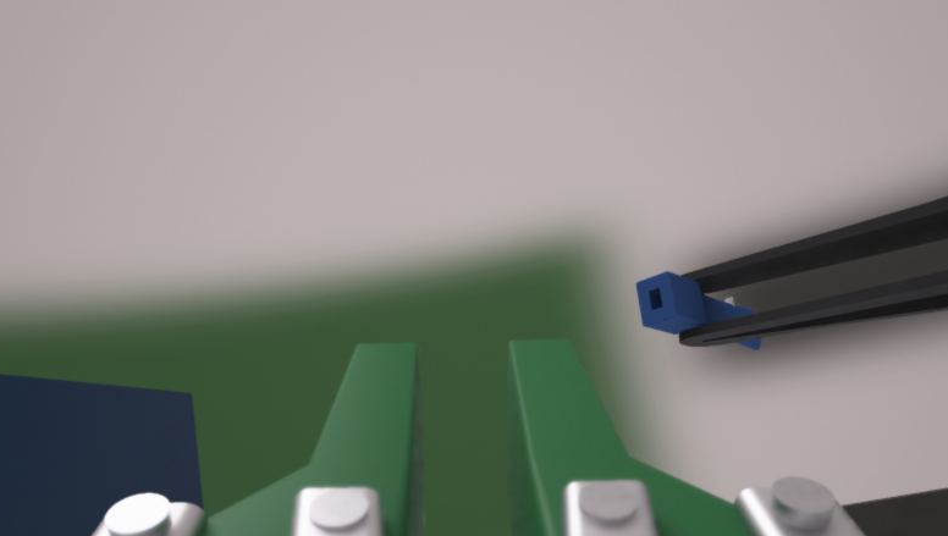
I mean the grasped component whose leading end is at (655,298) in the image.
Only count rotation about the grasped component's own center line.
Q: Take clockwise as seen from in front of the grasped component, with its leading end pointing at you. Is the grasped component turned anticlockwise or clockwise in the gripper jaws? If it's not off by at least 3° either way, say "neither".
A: Anticlockwise
